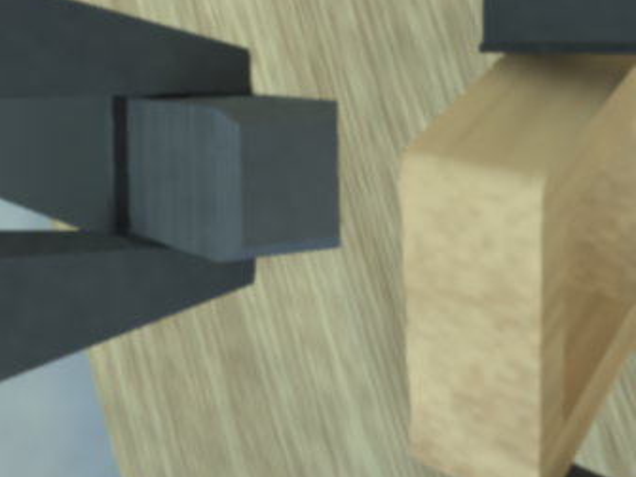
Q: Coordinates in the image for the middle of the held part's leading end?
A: (475, 232)
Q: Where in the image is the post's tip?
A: (291, 181)
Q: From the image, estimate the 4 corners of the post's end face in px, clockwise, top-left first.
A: (239, 124), (337, 118), (340, 236), (242, 247)
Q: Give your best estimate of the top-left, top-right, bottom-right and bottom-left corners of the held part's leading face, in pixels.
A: (395, 153), (535, 20), (533, 289), (409, 466)
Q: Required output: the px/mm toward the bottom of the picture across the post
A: 8.3
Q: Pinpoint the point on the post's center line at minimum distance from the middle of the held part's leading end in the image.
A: (518, 227)
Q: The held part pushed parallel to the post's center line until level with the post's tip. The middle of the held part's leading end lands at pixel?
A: (255, 184)
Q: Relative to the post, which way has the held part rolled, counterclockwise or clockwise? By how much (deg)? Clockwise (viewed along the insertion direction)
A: counterclockwise, 18°
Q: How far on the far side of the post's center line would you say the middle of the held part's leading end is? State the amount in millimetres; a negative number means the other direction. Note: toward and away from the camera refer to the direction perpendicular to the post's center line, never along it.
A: -5
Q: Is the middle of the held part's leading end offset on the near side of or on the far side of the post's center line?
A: near side
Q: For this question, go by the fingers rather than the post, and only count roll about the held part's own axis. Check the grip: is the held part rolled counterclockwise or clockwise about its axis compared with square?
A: counterclockwise
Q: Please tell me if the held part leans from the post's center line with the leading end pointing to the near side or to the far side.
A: near side
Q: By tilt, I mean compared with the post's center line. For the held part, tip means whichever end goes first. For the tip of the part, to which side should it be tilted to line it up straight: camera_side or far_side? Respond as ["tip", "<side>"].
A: ["tip", "far_side"]
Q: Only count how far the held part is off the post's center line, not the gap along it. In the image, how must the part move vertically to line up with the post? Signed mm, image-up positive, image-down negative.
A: +1 mm
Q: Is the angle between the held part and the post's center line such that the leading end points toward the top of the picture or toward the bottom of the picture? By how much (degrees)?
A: up, 2°
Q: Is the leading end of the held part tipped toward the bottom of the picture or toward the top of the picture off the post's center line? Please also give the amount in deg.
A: up, 2°
